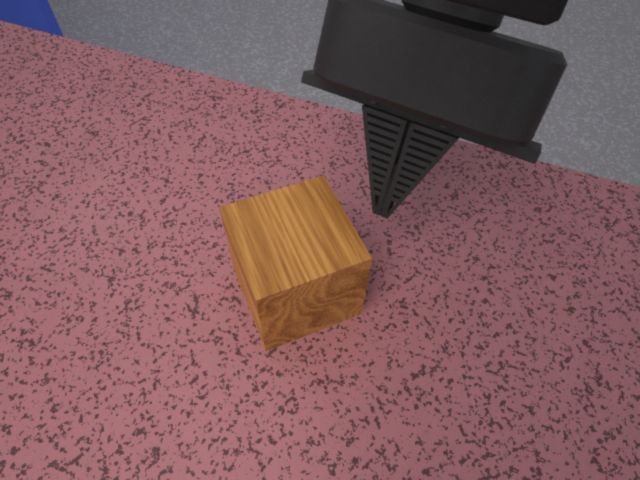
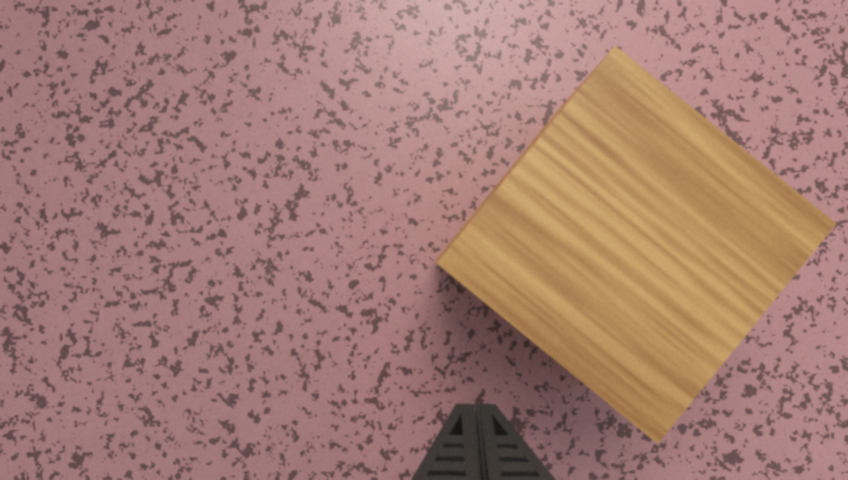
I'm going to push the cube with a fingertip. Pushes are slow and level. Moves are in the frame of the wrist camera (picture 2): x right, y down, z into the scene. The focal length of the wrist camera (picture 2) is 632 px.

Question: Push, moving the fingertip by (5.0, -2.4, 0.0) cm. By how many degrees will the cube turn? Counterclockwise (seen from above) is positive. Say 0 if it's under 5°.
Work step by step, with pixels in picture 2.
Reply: The push goes from (474, 422) to (700, 313).
In picture 2, it goes mostly right.
The center of mass is at (598, 245). Projected to the push's height, it's at (623, 244).
The push's line passes below the center of mass.
Pushing right, below the center of mass, turns it counterclockwise.
Answer: 39
